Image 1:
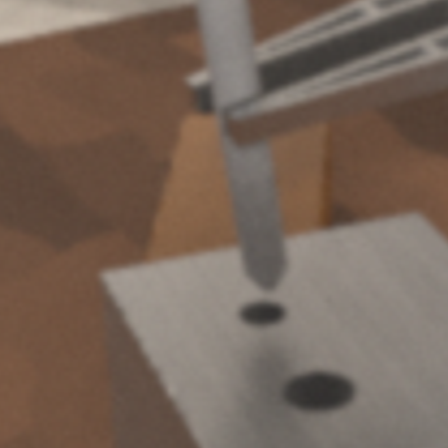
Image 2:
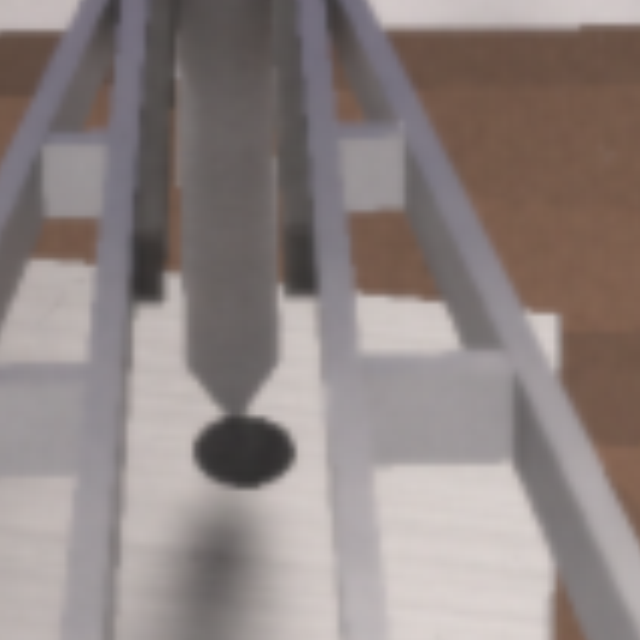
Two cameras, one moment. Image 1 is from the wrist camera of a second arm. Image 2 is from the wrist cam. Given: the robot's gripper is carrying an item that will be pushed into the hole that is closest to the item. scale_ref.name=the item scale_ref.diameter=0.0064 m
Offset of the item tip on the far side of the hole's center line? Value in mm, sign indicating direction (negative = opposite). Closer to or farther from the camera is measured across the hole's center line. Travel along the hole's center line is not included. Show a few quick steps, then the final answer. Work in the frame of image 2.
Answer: Image 2: bottom at x=233, y=409, hole at x=244, y=451
Image 1: bottom at x=269, y=289, hole at x=262, y=313
Let g be the gap along the axis, d the offset away from image 2's camera, and s the offset to the right in image 2
s ≈ -0.8 mm
In image 2 it looks 2.6 mm out along the axis: 0.75 g + 0.66 d = 2.6
In image 1 it looks 3.5 mm out along the axis: 0.86 g - 0.22 d + 0.46 s = 3.5
Solving: g = 4.3 mm, d = -0.9 mm
Answer: -0.9
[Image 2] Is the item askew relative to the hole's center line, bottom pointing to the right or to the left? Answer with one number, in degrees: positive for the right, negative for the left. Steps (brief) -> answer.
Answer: Bottom at x=233, y=409
20 mm back along its center line: x=227, y=134
If it were straight, that would be at x=240, y=158
The difference has a component of 14.6 px to the left
At about 15.32 px/mm, that's 14.6 / 15.32 = 1.0 mm
Its rear end leans asin(1.0 / 20) = 3° that way, so its bottom points to the right
Answer: +3
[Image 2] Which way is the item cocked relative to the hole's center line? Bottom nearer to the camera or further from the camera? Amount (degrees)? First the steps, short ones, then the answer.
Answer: Bottom at x=233, y=409
20 mm back along its center line: x=227, y=134
If it were straight, that would be at x=240, y=158
The difference has a component of 25.7 px further from the camera
At about 9.14 px/mm, that's 25.7 / 9.14 = 2.8 mm
Its rear end leans asin(2.8 / 20) = 8° that way, so its bottom points nearer to the camera
Answer: 8 degrees nearer
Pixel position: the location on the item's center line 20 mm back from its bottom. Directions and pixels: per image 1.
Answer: x=250, y=171
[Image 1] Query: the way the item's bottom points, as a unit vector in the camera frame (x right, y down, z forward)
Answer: [0.06, 0.83, 0.55]
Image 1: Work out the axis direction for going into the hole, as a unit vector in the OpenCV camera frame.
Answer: [-0.03, 0.89, 0.45]
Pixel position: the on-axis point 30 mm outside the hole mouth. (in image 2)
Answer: x=255, y=73
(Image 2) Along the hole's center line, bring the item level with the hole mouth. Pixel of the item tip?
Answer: x=232, y=459
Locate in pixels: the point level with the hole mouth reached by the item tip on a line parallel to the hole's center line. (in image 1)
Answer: x=270, y=314
